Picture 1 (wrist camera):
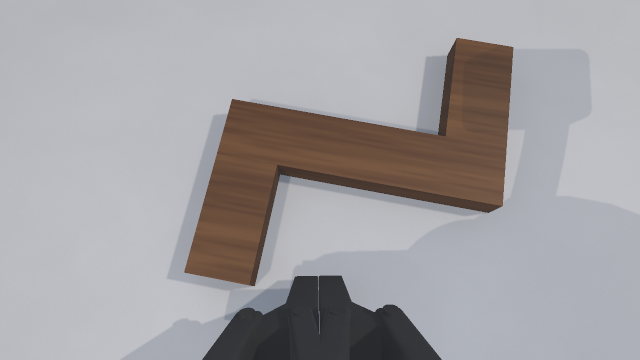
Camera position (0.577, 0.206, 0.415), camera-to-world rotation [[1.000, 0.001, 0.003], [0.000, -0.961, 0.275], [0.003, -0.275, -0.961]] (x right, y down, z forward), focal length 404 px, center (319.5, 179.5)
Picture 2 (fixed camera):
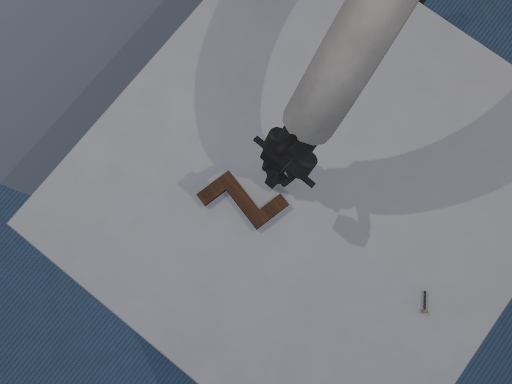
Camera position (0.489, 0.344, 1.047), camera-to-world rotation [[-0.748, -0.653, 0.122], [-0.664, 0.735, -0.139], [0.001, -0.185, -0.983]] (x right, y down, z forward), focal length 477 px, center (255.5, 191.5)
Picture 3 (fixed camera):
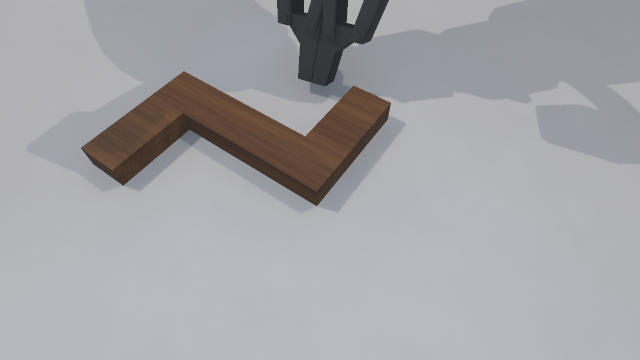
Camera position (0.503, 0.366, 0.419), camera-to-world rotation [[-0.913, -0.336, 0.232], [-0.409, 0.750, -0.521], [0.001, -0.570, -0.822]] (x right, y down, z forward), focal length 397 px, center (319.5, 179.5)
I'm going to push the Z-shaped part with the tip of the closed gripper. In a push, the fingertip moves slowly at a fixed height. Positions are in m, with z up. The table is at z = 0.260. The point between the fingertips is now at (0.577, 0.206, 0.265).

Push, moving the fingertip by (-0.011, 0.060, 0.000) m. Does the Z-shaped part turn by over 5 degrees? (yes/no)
yes
